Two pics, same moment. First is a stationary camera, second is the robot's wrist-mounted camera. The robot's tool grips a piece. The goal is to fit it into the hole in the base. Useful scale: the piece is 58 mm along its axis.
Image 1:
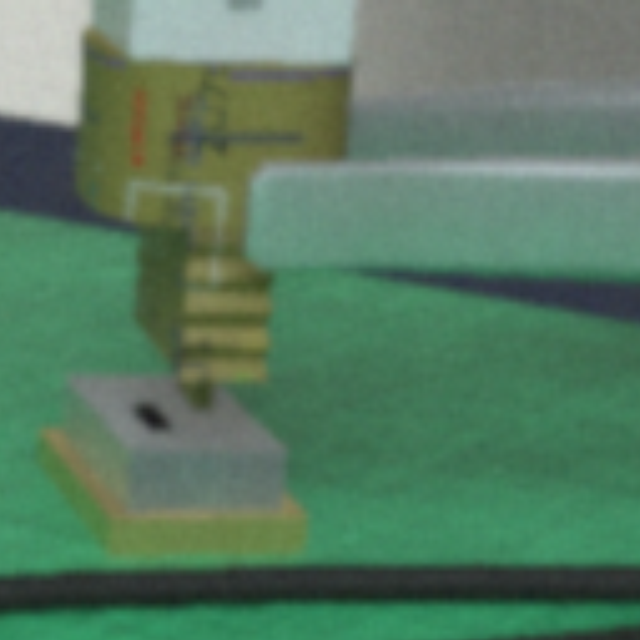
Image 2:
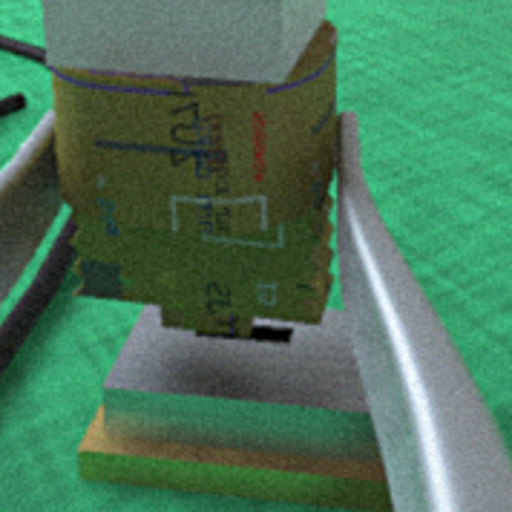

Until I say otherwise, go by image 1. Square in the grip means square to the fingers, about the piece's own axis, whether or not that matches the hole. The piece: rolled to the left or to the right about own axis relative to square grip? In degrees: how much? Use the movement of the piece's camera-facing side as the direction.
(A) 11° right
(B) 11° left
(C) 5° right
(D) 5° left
B

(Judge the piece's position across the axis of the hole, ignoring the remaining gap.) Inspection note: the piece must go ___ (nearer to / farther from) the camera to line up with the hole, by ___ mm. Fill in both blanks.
Farther from, 3 mm

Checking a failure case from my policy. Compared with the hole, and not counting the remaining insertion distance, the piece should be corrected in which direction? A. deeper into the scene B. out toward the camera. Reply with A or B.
A

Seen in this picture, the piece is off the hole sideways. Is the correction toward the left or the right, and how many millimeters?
Toward the left, 6 mm

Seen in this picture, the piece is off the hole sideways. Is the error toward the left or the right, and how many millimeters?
Toward the right, 6 mm

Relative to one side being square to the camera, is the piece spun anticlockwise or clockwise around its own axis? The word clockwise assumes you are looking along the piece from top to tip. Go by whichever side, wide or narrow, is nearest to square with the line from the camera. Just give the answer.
anticlockwise

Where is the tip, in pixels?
[194, 398]

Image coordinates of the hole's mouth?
[152, 417]

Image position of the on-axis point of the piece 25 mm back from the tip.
[205, 212]

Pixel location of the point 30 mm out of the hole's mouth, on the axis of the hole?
[164, 196]

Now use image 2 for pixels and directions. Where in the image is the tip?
[207, 327]

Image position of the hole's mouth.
[244, 331]

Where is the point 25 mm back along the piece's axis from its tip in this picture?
[203, 177]

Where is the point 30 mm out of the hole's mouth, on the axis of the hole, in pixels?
[241, 157]

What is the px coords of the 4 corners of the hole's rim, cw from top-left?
[201, 319], [294, 327], [290, 344], [194, 336]

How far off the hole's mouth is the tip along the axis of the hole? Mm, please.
4 mm

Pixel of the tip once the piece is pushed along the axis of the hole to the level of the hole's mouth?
[208, 349]

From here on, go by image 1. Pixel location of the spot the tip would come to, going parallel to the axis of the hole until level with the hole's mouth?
[192, 426]
